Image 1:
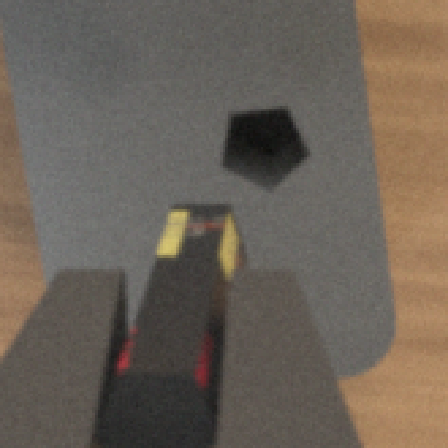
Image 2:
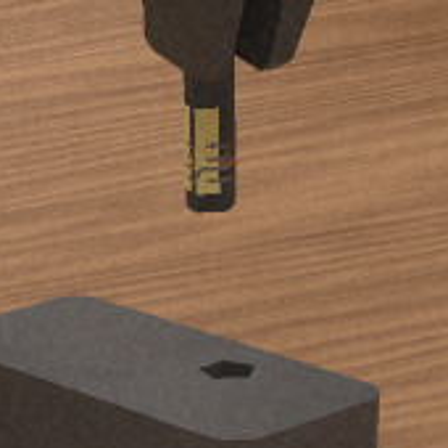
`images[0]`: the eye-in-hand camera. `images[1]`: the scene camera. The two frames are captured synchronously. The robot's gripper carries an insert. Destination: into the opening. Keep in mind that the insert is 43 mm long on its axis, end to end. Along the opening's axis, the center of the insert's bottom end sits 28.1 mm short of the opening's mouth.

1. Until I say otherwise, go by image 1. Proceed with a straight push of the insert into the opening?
Not yet. Tilt the insert's rear end 3° further from the camera, pivoting on its tip. Twist it 8° anticlockwise, as seen from its rear end. Shift the insert 5 mm to the right and 1 mm nearer to the camera. Then guide it straight in.

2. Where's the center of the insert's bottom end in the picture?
[202, 241]

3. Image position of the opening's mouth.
[263, 147]

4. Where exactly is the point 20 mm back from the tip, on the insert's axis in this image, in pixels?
[185, 311]

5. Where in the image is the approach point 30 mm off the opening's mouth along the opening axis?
[256, 242]

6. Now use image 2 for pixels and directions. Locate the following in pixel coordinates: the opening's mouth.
[228, 369]

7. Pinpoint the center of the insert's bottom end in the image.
[211, 207]

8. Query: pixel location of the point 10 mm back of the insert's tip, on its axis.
[210, 144]

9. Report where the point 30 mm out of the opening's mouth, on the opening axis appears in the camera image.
[233, 189]

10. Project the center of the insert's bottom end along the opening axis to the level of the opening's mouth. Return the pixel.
[206, 376]

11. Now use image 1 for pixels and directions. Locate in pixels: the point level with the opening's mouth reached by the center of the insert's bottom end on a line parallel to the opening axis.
[217, 153]

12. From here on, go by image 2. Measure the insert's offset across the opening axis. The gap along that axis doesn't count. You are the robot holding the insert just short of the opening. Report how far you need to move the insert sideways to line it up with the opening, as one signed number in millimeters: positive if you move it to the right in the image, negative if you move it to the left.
+3 mm
